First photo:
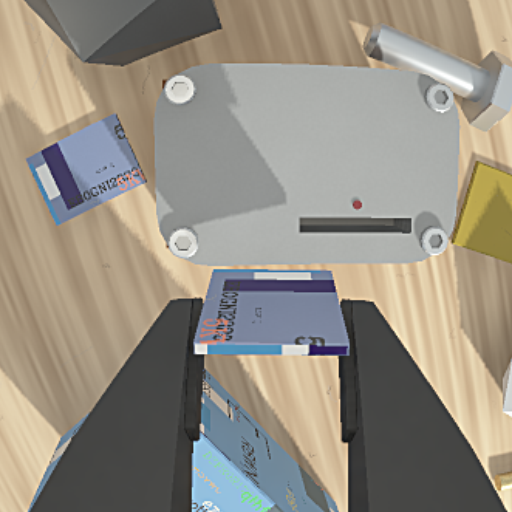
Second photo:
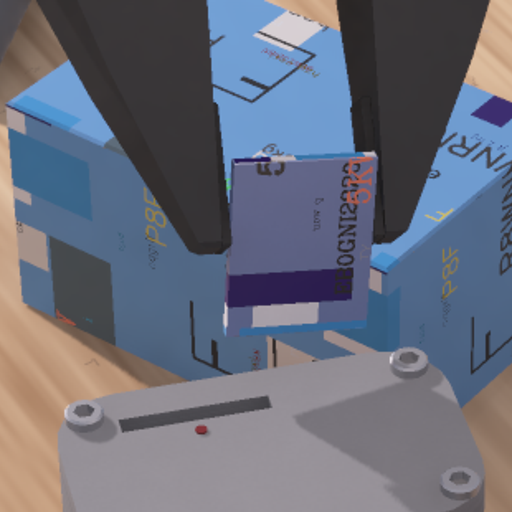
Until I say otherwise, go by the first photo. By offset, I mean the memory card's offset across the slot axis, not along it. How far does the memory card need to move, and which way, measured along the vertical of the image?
9.1 mm toward the top
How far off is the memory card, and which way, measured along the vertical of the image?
9.1 mm toward the bottom
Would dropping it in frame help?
No
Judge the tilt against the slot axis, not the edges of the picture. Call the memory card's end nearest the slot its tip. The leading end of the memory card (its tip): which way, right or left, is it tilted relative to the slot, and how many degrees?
Right, 6°
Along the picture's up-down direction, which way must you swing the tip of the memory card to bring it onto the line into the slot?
Downward
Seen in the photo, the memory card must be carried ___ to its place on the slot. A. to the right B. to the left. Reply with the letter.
A
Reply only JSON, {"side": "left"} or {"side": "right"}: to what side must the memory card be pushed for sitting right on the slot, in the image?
{"side": "right"}
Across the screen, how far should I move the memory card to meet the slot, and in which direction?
19.1 mm to the right
